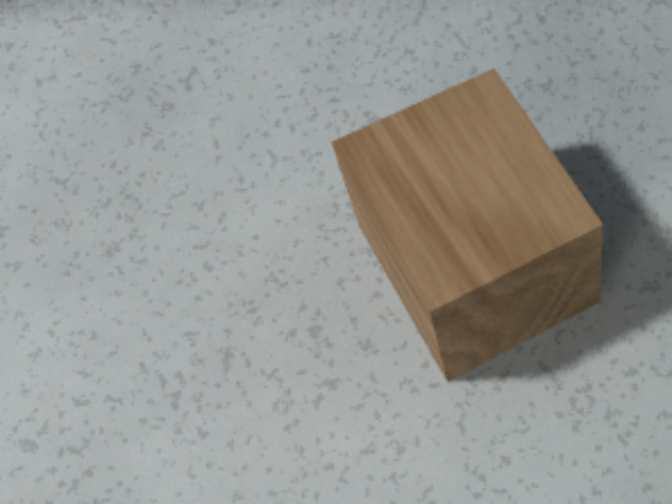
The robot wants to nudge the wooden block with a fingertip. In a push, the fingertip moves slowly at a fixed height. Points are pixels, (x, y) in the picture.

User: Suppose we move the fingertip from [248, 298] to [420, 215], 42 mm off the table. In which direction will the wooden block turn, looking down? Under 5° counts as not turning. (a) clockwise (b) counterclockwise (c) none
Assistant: c
